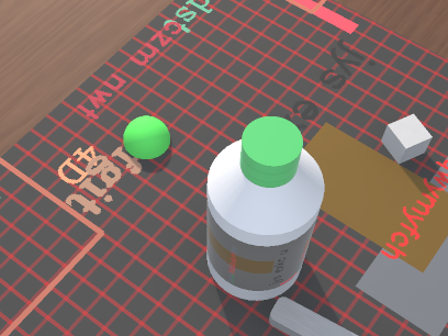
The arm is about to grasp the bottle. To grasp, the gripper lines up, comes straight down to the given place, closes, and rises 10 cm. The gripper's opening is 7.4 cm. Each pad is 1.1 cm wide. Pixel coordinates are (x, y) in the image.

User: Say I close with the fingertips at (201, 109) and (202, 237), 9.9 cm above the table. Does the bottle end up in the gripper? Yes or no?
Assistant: No
